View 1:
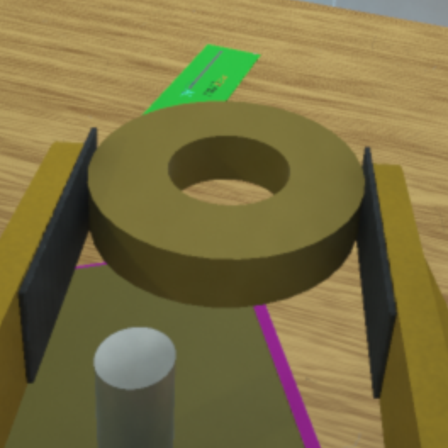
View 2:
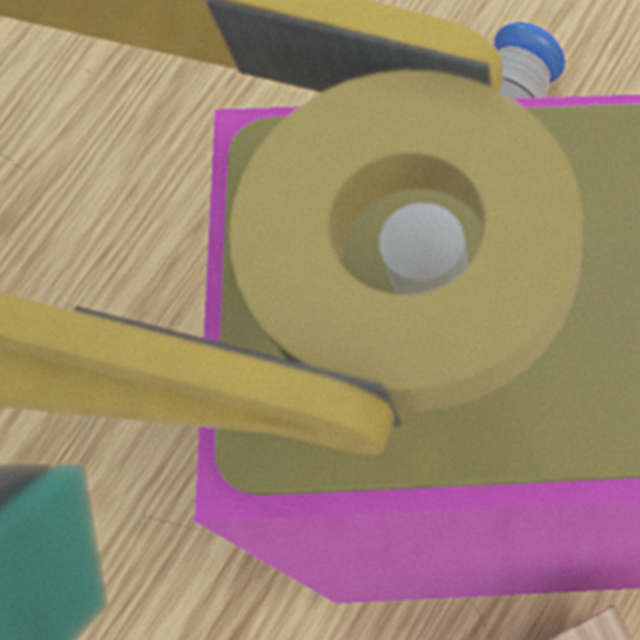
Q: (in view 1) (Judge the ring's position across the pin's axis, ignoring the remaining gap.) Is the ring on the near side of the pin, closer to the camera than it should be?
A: No
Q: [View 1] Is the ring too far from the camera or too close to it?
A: Too far from the camera, by 5 mm.
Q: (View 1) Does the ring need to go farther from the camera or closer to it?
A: Closer to the camera, by 5 mm.
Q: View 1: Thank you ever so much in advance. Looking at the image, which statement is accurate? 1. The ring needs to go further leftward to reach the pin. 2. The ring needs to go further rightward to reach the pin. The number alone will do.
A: 1
